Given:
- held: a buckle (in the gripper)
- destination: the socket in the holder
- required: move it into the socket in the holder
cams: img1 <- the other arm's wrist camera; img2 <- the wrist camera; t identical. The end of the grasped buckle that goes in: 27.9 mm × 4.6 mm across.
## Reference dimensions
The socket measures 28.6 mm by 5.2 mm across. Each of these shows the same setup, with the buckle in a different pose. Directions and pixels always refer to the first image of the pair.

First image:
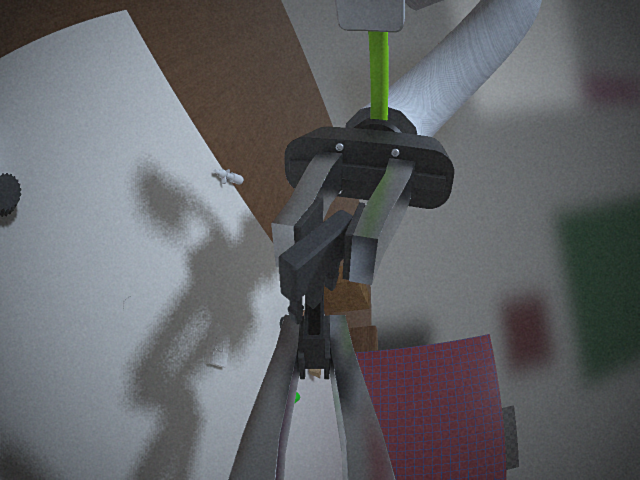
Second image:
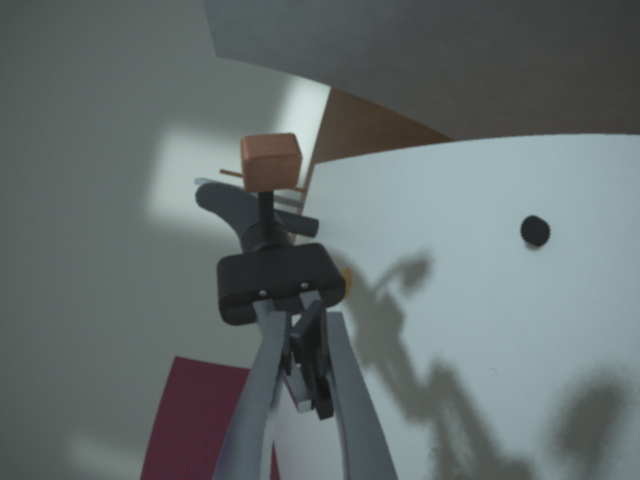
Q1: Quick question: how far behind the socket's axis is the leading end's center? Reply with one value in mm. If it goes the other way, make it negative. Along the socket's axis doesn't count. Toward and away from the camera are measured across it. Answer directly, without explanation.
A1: 0.1

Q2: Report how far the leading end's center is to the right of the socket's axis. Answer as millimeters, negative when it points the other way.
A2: -0.3

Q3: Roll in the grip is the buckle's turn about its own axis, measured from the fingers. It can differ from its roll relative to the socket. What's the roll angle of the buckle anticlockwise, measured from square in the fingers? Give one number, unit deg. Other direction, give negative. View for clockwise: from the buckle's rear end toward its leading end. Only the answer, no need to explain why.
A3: -23

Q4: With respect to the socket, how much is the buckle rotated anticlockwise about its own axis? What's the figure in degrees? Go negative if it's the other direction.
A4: -39

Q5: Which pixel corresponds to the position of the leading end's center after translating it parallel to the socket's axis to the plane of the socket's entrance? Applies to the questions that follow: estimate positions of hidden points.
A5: [313, 308]

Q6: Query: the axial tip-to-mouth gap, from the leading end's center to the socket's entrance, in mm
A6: 4.0

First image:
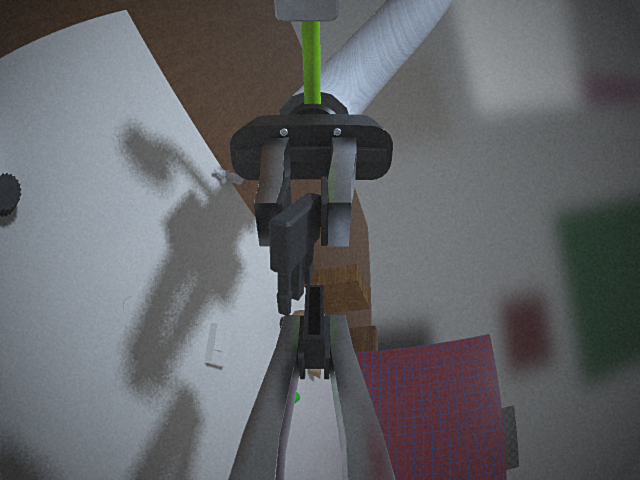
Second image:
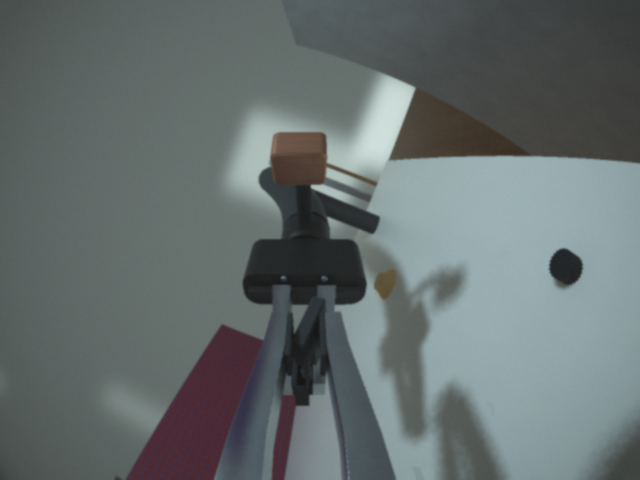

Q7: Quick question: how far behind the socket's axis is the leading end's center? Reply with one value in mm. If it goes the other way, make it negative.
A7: 1.6

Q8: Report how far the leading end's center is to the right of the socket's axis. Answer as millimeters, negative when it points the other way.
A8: -7.5

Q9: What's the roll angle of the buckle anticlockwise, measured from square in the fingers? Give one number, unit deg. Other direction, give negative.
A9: -20

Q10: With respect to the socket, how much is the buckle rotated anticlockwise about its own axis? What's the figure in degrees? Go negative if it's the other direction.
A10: -21

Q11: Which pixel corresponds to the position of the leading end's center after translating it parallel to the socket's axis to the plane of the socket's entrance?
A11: [297, 307]

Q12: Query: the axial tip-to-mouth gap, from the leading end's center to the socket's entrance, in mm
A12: 6.8

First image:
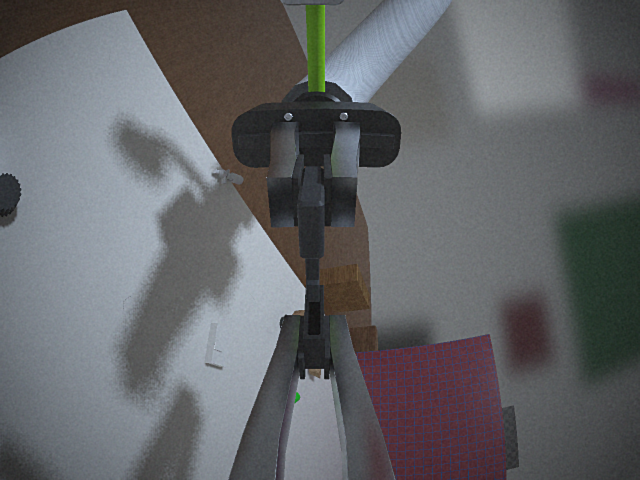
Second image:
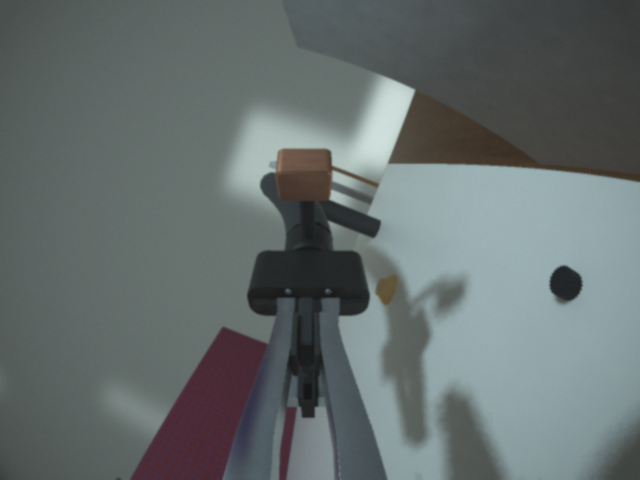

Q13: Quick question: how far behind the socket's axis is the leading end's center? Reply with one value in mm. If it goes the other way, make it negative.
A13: 0.0

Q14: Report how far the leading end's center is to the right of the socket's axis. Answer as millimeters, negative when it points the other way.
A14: 0.0

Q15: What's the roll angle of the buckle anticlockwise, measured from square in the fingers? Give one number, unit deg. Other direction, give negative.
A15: 0

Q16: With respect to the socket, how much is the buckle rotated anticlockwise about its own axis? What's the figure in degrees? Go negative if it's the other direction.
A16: 0

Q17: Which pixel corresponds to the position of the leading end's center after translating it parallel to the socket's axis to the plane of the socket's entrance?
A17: [314, 309]

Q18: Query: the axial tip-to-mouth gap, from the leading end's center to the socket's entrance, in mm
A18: 17.5

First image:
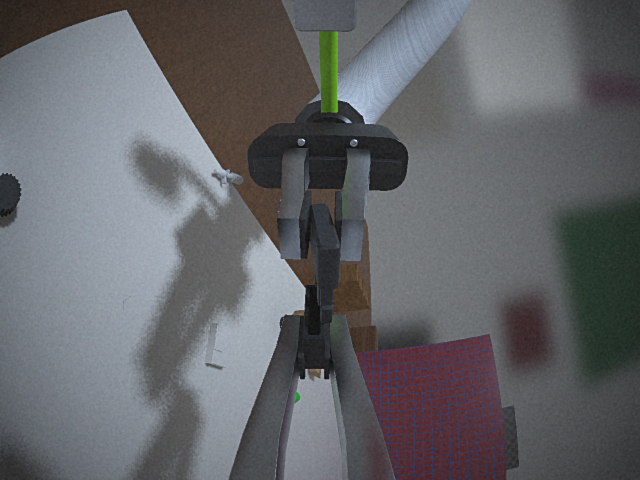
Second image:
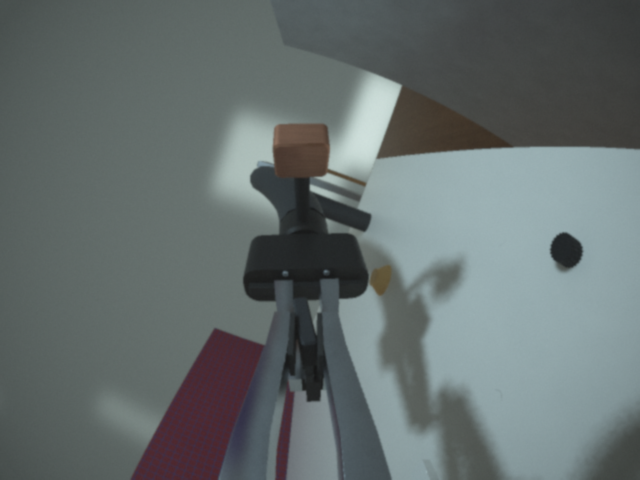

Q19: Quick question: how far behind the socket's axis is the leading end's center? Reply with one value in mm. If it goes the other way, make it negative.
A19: 4.1

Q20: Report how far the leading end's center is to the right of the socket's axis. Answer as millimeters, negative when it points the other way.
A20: 3.8

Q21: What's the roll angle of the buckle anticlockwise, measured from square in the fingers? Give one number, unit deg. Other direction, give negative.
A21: 10

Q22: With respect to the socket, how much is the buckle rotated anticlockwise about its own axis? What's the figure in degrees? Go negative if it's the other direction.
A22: 7

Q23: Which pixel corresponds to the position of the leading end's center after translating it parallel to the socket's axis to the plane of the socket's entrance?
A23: [322, 302]

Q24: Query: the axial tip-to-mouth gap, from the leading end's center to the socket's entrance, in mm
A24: 0.2

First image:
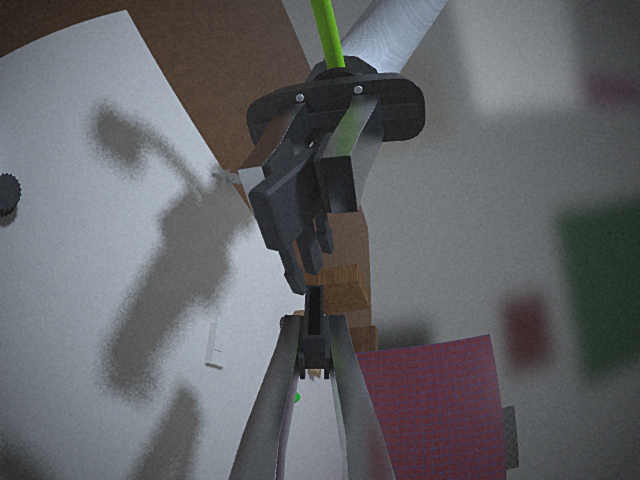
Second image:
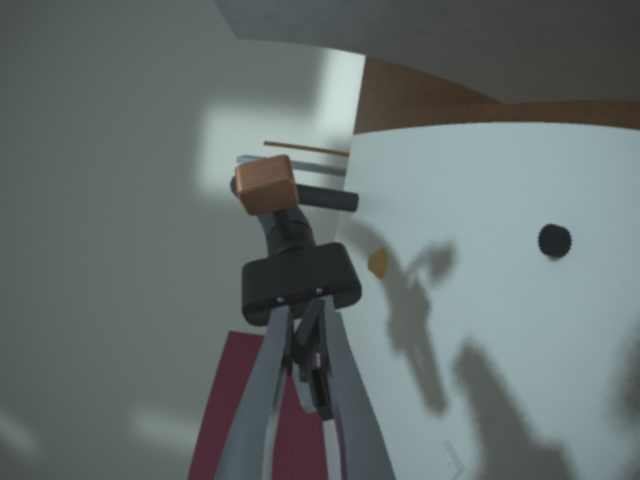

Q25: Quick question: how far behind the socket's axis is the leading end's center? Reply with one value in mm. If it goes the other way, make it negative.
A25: -3.6

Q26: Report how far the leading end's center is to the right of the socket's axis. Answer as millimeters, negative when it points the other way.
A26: 0.5

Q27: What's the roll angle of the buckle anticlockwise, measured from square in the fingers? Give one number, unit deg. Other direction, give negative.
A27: -18

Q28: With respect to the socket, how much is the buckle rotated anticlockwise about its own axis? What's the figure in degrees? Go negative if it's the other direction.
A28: -28

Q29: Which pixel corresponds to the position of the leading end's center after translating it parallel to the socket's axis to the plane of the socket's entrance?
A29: [315, 315]

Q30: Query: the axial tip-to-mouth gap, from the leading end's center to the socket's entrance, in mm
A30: 25.1

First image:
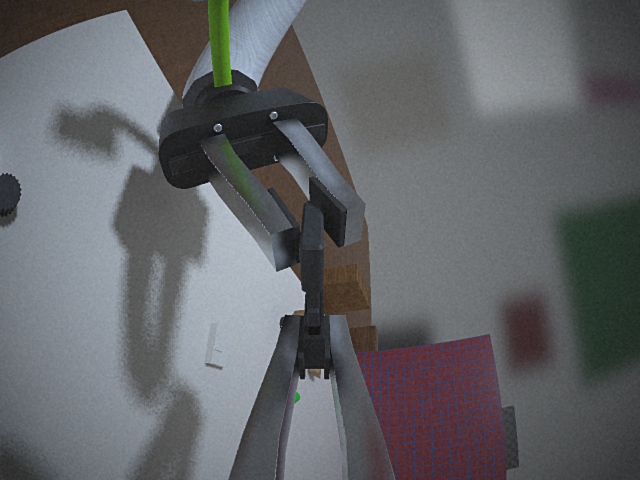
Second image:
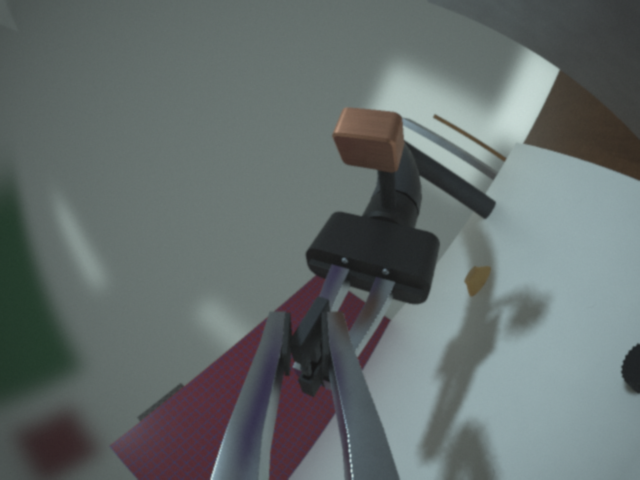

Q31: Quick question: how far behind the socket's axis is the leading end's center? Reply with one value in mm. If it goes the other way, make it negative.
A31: 0.2

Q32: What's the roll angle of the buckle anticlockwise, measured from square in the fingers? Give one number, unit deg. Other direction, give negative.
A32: -27

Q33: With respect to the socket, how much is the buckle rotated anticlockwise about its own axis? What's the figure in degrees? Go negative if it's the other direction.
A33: 0

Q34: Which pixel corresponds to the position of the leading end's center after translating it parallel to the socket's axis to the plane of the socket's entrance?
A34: [314, 308]

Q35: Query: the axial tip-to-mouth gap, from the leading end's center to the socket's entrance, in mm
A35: 3.3
